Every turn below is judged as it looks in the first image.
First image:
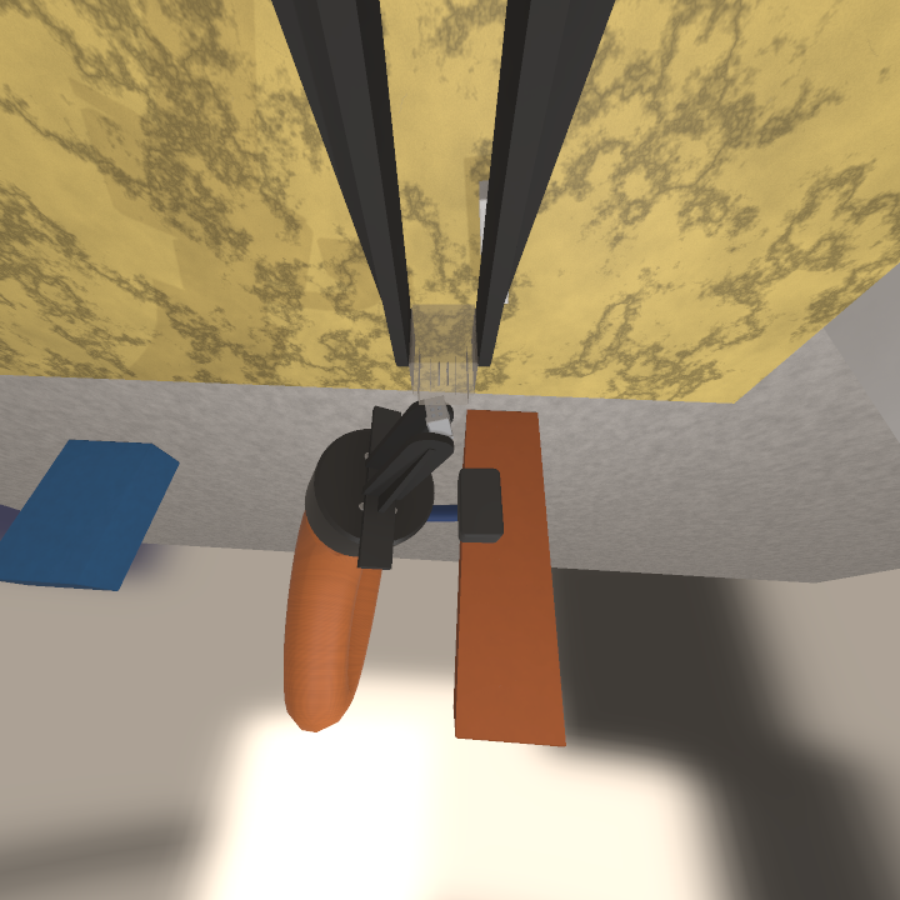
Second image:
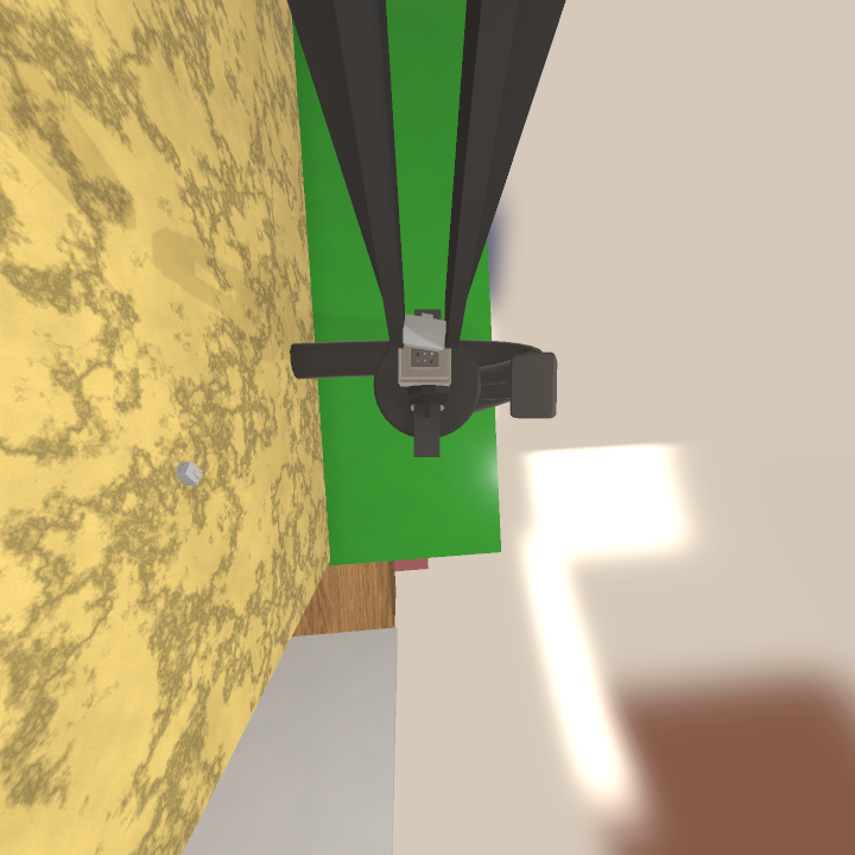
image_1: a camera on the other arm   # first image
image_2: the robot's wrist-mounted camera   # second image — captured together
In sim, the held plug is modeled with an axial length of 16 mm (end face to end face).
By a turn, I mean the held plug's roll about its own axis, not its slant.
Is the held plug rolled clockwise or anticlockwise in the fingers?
anticlockwise
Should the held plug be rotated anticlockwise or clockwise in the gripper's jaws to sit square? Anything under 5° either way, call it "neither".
clockwise
